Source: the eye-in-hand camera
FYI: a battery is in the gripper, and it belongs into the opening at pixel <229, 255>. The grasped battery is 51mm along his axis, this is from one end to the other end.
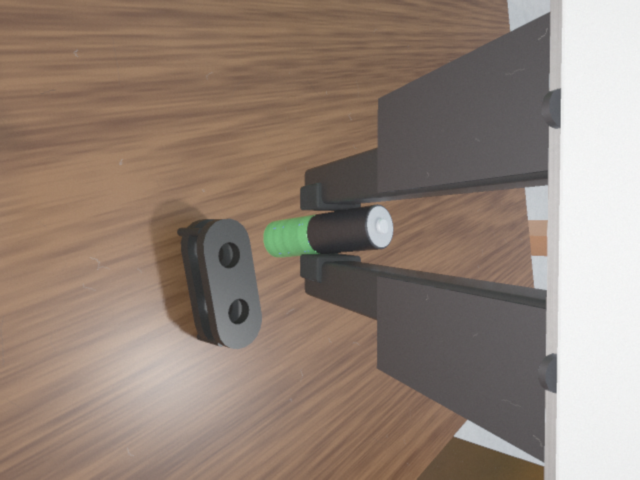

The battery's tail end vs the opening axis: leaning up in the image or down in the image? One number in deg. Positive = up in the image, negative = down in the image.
+6
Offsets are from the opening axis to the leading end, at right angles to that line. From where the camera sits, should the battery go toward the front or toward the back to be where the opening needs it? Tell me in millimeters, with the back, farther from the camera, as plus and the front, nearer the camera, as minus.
+36.9 mm
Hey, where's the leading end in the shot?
(277, 239)
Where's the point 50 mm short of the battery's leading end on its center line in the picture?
(380, 226)
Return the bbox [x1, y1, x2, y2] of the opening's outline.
[218, 242, 240, 268]
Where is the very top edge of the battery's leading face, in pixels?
(277, 220)
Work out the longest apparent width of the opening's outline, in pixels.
26 px
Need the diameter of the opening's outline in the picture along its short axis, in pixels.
22 px
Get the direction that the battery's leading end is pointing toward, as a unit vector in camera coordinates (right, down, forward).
[-0.71, 0.08, 0.70]
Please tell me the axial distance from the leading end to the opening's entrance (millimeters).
82.6 mm
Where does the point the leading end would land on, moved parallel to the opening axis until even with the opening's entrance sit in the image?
(169, 236)
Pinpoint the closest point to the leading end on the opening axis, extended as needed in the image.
(339, 263)
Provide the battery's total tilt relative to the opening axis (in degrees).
6°
